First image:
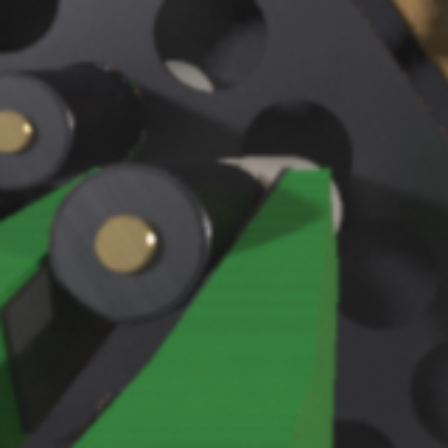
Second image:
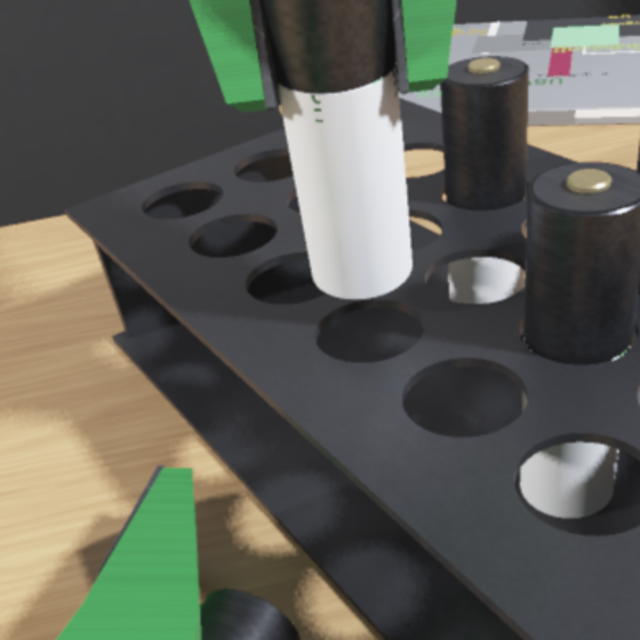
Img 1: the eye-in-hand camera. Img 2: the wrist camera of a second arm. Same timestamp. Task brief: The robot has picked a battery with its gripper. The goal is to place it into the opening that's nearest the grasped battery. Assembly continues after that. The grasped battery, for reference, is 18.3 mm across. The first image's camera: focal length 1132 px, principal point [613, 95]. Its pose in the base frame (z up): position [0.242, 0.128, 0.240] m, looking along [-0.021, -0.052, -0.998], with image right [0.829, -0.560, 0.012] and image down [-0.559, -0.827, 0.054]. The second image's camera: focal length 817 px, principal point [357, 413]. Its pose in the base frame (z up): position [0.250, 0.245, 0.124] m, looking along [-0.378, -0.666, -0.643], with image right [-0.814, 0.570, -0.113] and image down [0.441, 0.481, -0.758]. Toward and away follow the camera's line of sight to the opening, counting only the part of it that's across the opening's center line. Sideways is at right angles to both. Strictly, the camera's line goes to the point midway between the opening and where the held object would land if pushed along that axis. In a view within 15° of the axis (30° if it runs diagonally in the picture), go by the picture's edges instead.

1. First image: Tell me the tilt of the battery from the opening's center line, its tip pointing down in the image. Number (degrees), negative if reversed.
+5
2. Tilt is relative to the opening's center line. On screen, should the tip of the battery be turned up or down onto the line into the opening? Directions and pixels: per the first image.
up
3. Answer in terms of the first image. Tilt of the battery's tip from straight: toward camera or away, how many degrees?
Away, 3°
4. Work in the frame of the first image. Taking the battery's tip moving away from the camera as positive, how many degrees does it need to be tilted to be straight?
-3°
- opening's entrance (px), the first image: [296, 155]
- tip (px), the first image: [287, 211]
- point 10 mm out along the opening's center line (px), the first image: [280, 162]
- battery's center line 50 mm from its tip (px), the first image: [177, 233]
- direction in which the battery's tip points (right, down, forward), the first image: [-0.01, 0.05, 1.00]
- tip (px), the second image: [362, 269]
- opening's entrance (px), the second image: [369, 329]
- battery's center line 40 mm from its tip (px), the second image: [333, 50]
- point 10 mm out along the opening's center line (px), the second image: [363, 282]
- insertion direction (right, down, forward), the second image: [0.11, 0.76, 0.64]
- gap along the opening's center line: 7.4 mm
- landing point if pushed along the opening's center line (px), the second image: [366, 303]
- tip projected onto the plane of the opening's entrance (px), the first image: [298, 204]
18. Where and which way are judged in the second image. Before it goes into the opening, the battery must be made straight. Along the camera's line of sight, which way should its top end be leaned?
Away from the camera
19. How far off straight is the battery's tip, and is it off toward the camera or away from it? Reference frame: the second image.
6°, away from the camera
